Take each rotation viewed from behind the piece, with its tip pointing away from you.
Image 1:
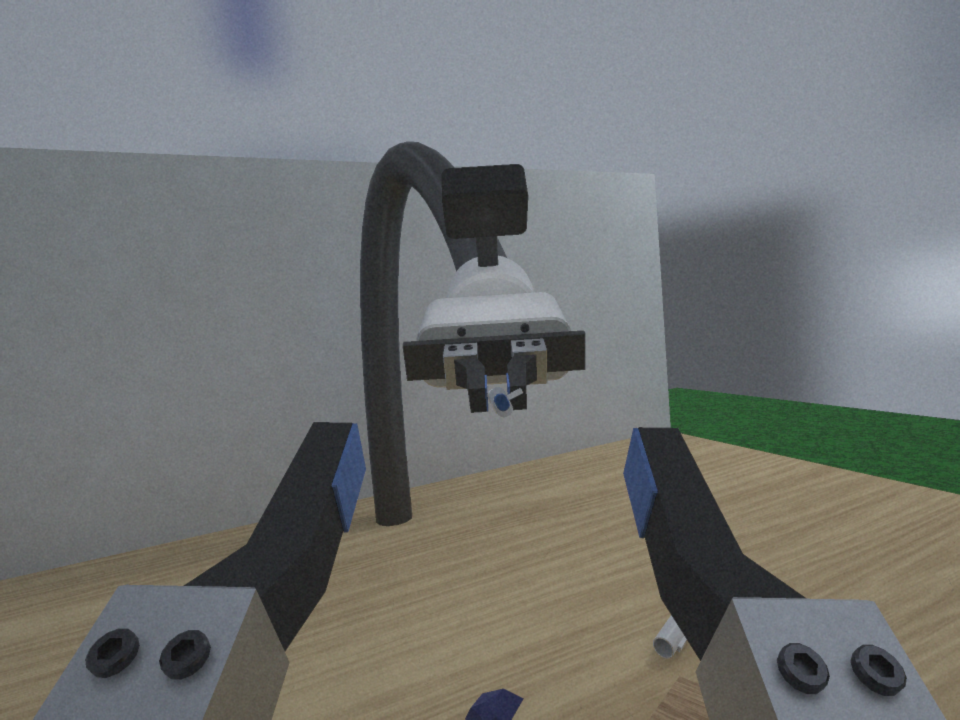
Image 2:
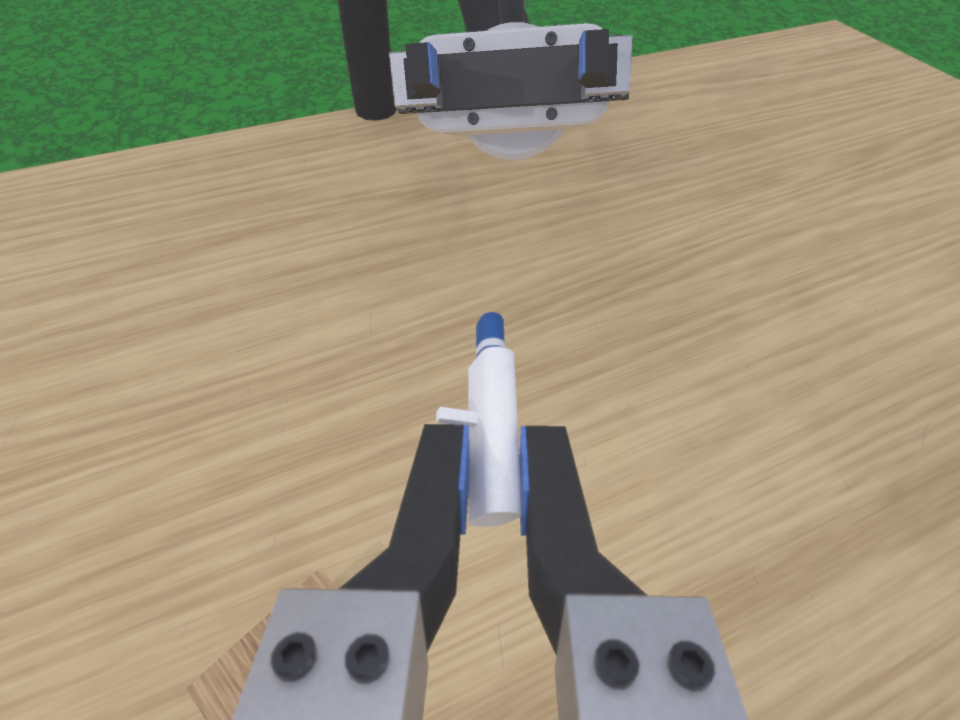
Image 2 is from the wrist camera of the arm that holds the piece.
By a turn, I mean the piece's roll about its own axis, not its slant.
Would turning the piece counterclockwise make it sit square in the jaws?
Yes
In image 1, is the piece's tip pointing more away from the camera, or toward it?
Toward
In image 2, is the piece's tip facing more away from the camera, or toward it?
Away
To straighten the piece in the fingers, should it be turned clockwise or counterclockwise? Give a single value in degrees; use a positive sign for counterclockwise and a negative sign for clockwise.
23.1
